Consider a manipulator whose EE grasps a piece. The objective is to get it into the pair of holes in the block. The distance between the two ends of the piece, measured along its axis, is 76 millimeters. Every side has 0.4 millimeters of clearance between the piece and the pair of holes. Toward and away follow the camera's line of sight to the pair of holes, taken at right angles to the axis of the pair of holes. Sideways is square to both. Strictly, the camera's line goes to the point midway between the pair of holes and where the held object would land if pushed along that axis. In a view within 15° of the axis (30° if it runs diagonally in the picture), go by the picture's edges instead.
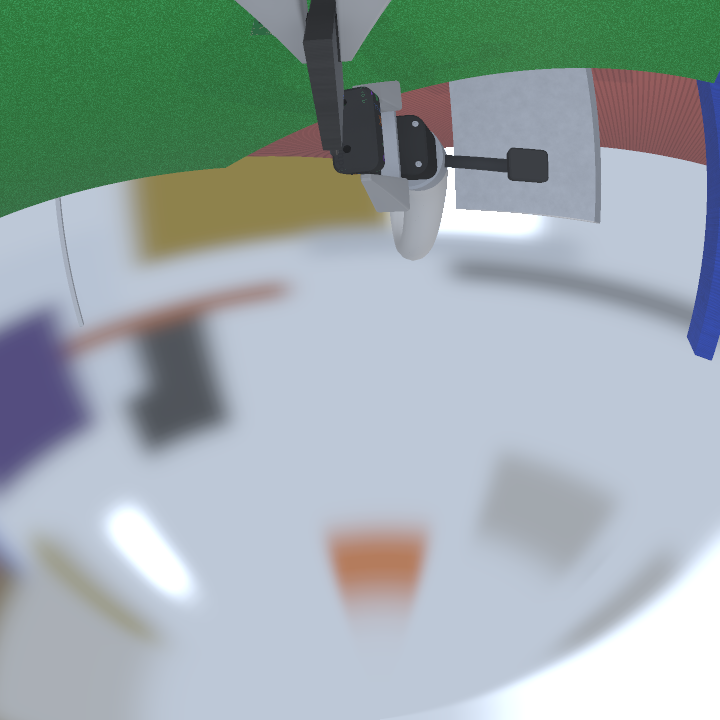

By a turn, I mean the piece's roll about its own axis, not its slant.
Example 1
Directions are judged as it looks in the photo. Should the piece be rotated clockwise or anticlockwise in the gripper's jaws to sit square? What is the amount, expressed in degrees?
0.0°
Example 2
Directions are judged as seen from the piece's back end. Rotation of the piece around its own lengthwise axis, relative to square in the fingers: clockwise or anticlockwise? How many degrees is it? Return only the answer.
0.0°
